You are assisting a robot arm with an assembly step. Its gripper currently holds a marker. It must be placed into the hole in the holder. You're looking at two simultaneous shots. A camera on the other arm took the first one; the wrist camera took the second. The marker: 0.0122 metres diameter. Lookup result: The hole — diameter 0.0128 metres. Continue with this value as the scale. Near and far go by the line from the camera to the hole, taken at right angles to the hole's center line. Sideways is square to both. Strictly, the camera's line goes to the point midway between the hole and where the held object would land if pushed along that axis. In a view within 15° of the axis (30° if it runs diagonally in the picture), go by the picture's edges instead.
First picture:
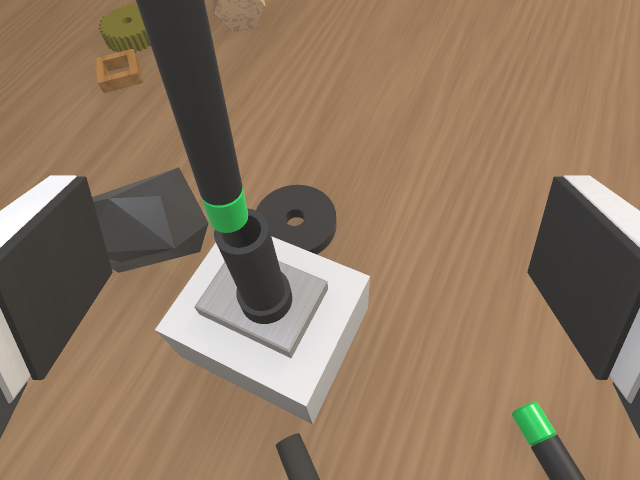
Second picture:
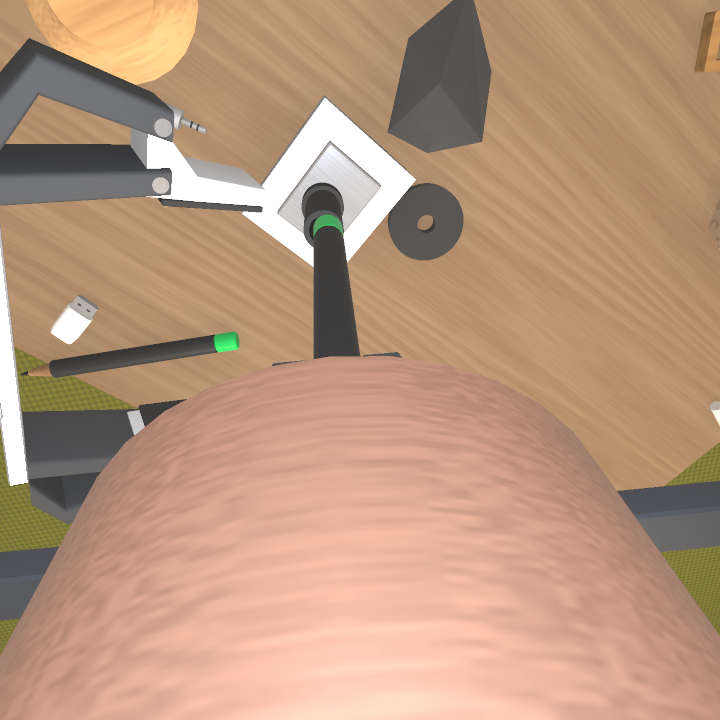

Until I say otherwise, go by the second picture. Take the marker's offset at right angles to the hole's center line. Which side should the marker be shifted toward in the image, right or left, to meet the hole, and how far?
Left, 1.7 mm
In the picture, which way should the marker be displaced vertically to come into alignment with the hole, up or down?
Down
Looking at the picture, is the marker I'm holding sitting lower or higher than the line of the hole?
higher
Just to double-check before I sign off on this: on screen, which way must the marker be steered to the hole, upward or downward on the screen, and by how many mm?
Downward, 2.5 mm
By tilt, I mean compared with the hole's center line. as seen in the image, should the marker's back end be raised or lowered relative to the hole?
it should be raised.
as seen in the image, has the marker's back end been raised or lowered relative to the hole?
it's been lowered.
